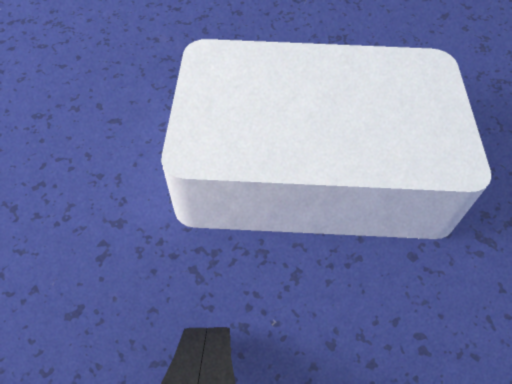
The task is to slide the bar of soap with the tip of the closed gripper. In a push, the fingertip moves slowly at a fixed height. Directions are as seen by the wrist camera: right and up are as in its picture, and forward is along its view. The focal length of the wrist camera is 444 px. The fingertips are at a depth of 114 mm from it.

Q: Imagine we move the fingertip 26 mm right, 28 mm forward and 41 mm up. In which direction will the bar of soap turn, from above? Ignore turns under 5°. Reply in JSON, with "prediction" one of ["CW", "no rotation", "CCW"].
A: {"prediction": "no rotation"}

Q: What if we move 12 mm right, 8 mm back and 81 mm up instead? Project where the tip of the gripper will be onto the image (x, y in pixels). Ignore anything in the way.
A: (254, 5)

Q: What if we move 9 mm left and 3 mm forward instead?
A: (173, 329)
